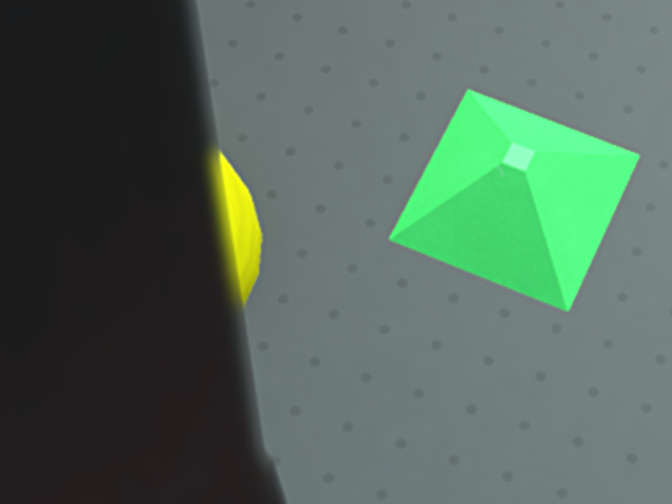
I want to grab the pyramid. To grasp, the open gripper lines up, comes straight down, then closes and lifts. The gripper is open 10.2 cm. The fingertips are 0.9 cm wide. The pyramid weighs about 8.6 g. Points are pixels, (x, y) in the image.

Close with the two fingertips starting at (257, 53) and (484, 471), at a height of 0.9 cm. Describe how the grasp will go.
The fingers miss it, and close on air.
